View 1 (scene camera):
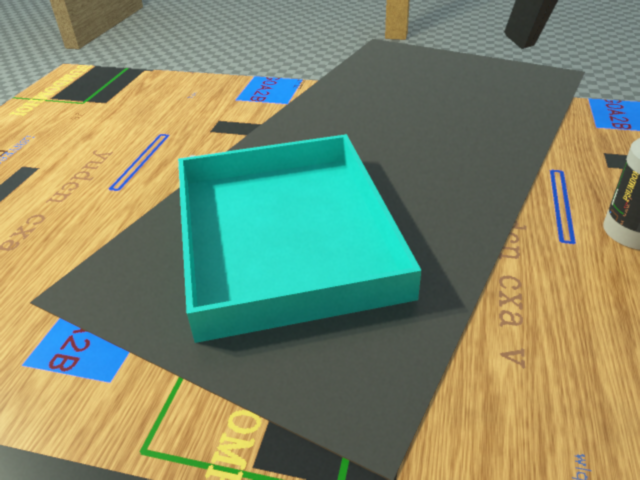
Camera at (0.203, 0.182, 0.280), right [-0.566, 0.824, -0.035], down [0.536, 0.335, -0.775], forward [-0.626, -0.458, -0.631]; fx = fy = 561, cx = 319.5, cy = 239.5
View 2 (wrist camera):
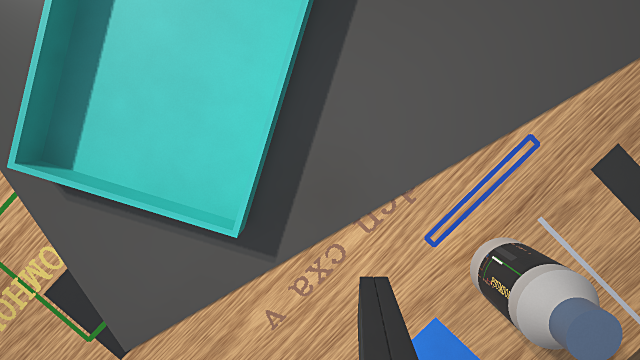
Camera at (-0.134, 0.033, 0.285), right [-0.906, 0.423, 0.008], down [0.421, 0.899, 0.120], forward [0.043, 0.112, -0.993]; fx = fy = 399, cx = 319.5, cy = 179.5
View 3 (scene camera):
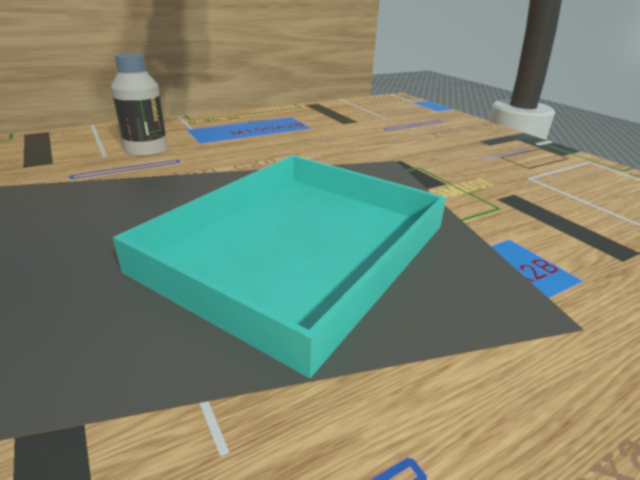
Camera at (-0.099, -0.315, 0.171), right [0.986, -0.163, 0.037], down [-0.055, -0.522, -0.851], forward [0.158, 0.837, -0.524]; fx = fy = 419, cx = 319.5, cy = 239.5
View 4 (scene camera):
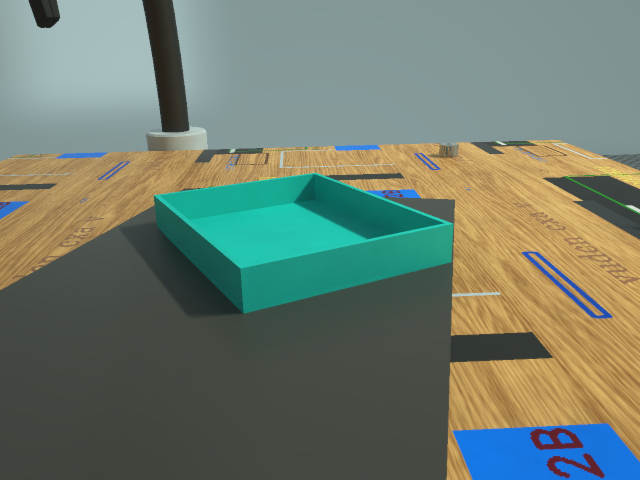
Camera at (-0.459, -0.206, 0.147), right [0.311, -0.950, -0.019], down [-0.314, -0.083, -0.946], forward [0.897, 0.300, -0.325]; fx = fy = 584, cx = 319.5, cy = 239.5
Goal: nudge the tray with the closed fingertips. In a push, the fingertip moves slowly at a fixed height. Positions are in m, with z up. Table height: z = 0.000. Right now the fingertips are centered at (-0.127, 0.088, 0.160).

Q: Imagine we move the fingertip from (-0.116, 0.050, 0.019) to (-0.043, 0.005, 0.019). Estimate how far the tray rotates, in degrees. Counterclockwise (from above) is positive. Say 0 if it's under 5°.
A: -23
